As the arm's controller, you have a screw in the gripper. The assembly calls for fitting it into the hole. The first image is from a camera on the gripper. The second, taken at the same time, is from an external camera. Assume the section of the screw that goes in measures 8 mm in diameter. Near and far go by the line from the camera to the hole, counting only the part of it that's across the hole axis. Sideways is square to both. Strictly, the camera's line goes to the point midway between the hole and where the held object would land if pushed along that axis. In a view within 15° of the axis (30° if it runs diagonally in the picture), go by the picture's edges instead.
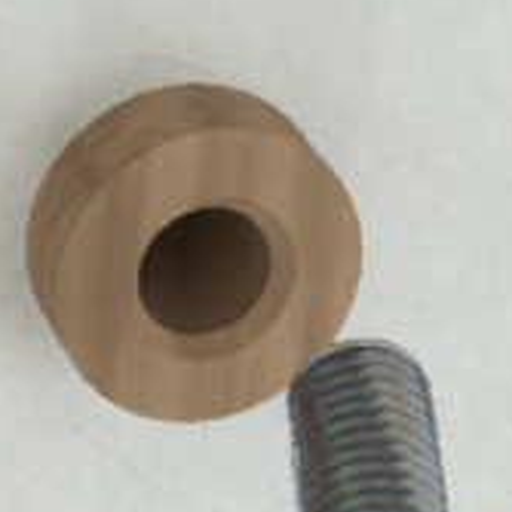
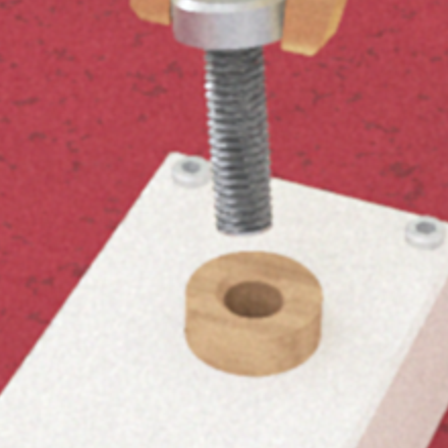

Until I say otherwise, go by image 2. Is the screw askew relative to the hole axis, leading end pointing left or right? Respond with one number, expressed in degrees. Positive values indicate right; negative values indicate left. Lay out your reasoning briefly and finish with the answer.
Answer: Leading end at (244,227)
30 mm back along its center line: (231,10)
If it were straight, that would be at (250,40)
The difference has a component of 20.4 px left
At about 7.87 px/mm, that's 20.4 / 7.87 = 2.6 mm
Its rear end leans asin(2.6 / 30) = 5° that way, so its leading end points right
Final answer: 5
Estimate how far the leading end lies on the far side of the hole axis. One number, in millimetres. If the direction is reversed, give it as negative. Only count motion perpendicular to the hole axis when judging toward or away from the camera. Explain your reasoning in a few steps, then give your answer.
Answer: Image 2: leading end at (244,227), hole at (254,293)
Image 1: leading end at (357,392), hole at (210,280)
Let g be the gap along the axis, d the offset away from image 2's camera, and s the offset to the right in image 2
s ≈ -1.5 mm
In image 2 it looks 8.7 mm out along the axis: 0.77 g + 0.64 d = 8.7
In image 1 it looks 3.1 mm across the axis (right is positive): -0.95 d + 0.3 s = 3.1
Solving: g = 14.4 mm, d = -3.7 mm
Final answer: -3.7
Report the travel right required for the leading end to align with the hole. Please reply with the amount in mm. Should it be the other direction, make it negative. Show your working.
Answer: Leading end at (244,227), hole at (254,293)
Gap along the axis ≈ 14.3 mm
Pushed straight in, it lands at (242,310)
Its miss has a component of 11.4 px left
Scale that way ≈ 7.38 px/mm
Offset = 11.4 / 7.38 = 1.5 mm
Final answer: 1.5
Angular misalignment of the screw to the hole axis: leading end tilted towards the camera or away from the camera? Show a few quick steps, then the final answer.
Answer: If it were straight, the screw would be seen about 52° from end-on
It's seen about 69° from end-on
Its rear end leans 69 - 52 = 17° away from the camera, so its leading end points towards the camera
Final answer: towards
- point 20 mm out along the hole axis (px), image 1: (324,443)
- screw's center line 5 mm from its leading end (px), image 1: (364,449)
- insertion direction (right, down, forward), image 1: [-0.23, -0.56, 0.80]
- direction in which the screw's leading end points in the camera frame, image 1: [0.03, -0.70, 0.71]
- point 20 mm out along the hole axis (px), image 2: (257,176)
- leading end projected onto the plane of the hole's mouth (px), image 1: (274,280)
